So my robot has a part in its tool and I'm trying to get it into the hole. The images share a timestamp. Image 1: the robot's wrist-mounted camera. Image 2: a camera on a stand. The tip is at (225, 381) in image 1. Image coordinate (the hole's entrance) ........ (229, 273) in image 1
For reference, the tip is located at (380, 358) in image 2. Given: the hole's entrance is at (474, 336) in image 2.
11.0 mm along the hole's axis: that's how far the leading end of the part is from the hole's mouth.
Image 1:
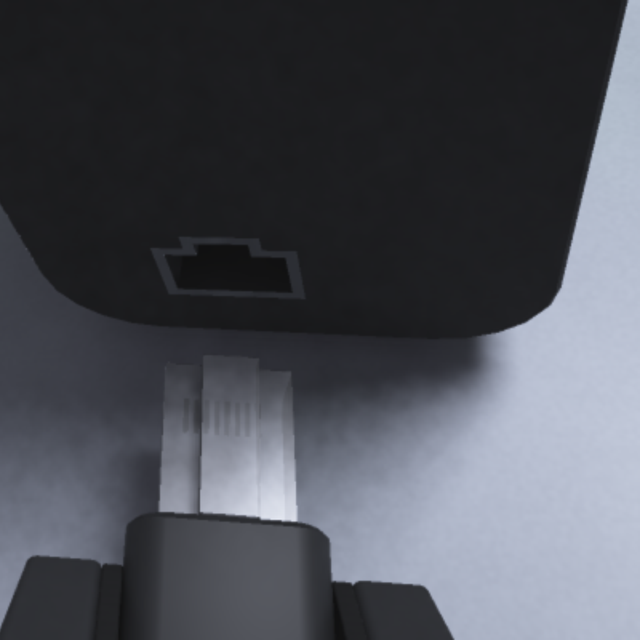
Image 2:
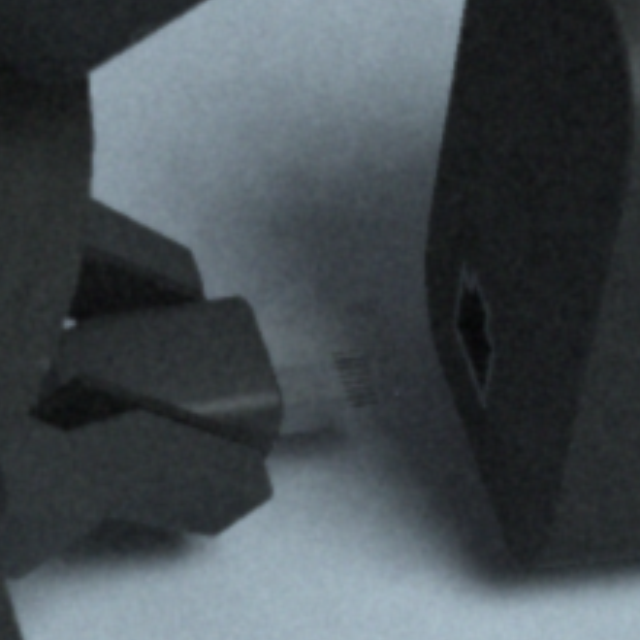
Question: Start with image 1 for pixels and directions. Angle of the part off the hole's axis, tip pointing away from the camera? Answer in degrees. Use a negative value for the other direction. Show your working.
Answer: Tip at (225, 381)
20 mm back along its center line: (223, 598)
If it were straight, that would be at (198, 599)
The difference has a component of 3.1 px closer to the camera
At about 2.56 px/mm, that's 3.1 / 2.56 = 1.2 mm
Its tail end leans asin(1.2 / 20) = 3° that way, so its tip points farther from the camera
Final answer: +3

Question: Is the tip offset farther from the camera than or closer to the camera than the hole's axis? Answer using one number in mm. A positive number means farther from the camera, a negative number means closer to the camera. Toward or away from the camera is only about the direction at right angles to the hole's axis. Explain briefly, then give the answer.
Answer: Image 1: tip at (225, 381), hole at (229, 273)
Image 2: tip at (380, 358), hole at (474, 336)
Let g be the gap along the axis, d the offset away from image 1's camera, and s the offset to the right in image 1
s ≈ 1.0 mm
In image 1 it looks 10.2 mm out along the axis: 0.87 g + 0.49 d = 10.2
In image 2 it looks 1.5 mm across the axis (down is positive): 0.56 d + 0.83 s = 1.5
Solving: g = 11.1 mm, d = 1.2 mm
Final answer: +1.2

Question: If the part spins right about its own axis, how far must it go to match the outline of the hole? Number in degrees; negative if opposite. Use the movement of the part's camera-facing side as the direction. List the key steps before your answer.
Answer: Across its tip, its midline runs from (164, 377) to (286, 385)
Matched to the hole, that would run from (165, 383) to (287, 379)
So it's rolled about 14° right
Final answer: -14

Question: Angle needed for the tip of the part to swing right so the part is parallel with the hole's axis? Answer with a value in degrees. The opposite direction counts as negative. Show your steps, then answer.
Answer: Tip at (225, 381)
20 mm back along its center line: (223, 598)
If it were straight, that would be at (198, 599)
The difference has a component of 24.3 px right
At about 12.02 px/mm, that's 24.3 / 12.02 = 2.0 mm
Its tail end leans asin(2.0 / 20) = 6° that way, so its tip points left
Final answer: +6
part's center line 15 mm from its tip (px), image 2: (256, 377)
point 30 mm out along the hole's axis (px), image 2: (216, 360)
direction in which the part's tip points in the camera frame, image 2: [0.94, -0.19, 0.28]
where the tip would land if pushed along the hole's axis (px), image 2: (473, 349)
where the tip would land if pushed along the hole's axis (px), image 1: (237, 280)
